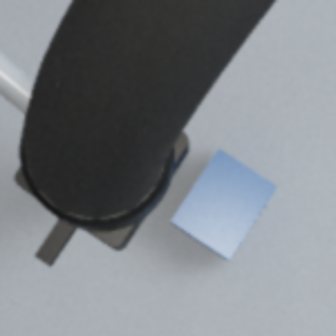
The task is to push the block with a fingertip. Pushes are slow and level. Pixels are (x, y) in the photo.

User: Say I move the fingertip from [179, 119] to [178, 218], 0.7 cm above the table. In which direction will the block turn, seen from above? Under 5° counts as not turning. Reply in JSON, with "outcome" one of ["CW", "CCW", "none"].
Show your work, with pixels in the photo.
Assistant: In the photo, it goes mostly down.
The center of mass is at [223, 205].
The push's line passes left of the center of mass.
Pushing down, left of the center of mass, turns it counterclockwise.
Answer: {"outcome": "CCW"}
